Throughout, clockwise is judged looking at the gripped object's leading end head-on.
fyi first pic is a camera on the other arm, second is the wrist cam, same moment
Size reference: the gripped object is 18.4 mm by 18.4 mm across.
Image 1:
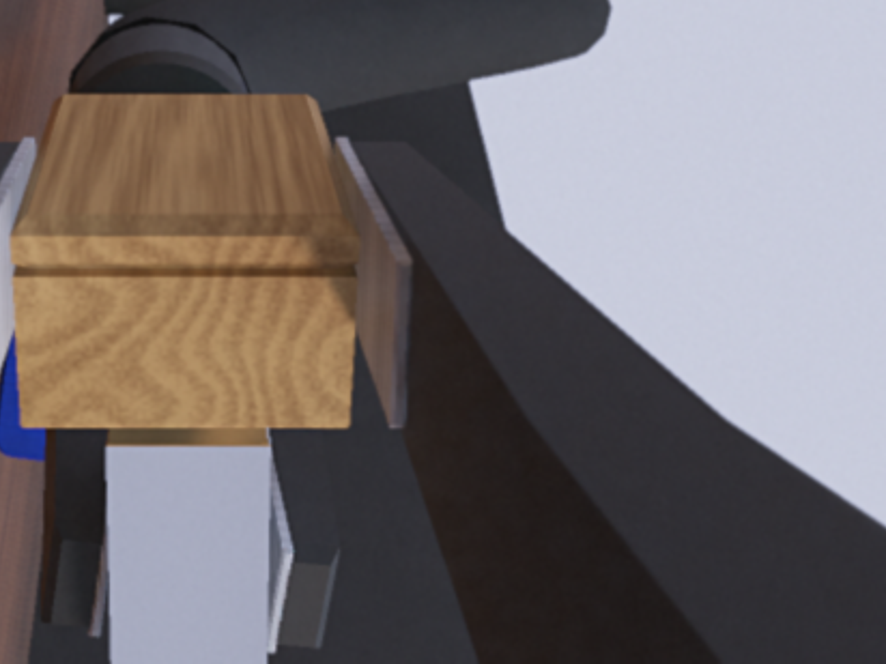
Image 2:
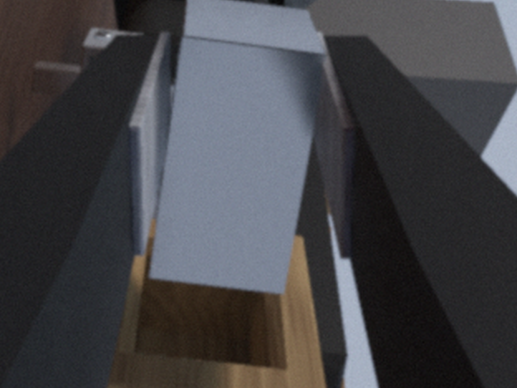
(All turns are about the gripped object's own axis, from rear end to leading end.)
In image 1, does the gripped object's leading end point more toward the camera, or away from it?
toward
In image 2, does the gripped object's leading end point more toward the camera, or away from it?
away
